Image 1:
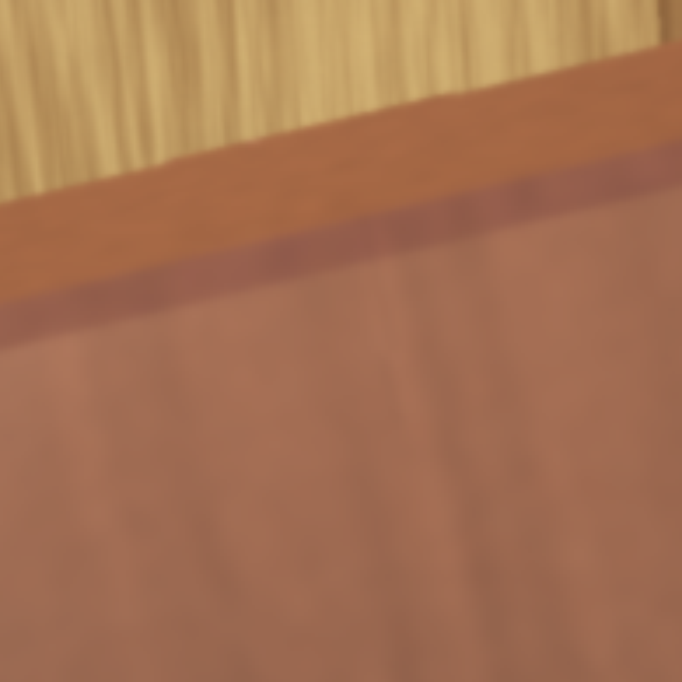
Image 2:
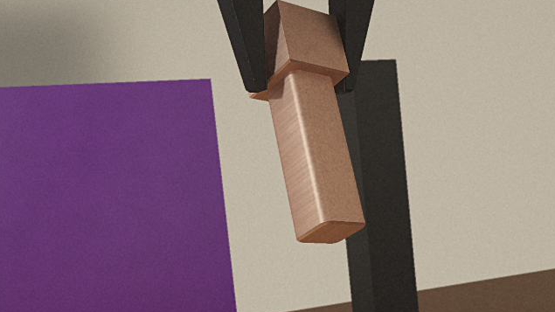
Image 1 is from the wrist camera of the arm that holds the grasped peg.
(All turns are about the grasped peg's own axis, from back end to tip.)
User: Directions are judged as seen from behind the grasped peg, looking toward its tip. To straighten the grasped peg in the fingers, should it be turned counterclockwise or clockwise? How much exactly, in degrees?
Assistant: clockwise, 14°
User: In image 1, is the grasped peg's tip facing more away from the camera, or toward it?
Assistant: away
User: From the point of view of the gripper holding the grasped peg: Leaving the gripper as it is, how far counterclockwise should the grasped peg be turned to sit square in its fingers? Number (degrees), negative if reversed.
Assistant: -14
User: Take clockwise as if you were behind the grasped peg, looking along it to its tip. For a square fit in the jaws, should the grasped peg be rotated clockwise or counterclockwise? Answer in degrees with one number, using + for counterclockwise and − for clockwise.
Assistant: -14
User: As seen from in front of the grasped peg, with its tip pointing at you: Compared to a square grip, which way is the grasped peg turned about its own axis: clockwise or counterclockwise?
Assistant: clockwise
